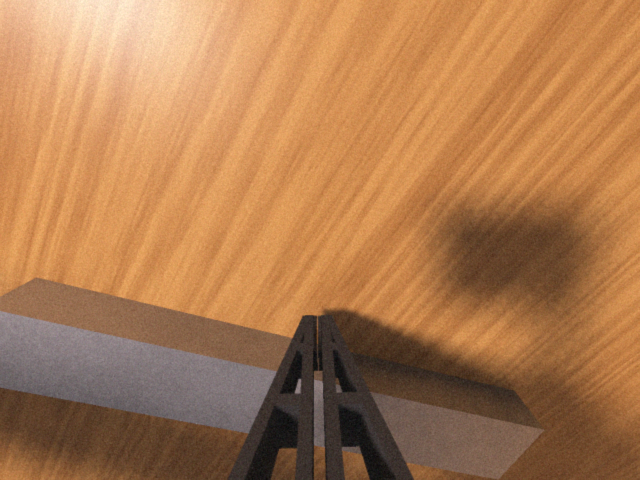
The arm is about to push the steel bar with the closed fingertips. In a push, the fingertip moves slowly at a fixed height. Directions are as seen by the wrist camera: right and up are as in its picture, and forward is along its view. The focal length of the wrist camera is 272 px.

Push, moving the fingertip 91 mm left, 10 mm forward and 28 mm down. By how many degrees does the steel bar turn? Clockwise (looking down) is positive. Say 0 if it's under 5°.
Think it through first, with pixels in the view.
The push goes from (317, 323) to (106, 383).
In the view, it goes mostly left.
The center of mass is at (290, 388).
The push's line passes above the center of mass.
Pushing left, above the center of mass, turns it counterclockwise.
Answer: -16

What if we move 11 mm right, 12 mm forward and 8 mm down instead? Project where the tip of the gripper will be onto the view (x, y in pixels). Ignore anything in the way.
(343, 332)
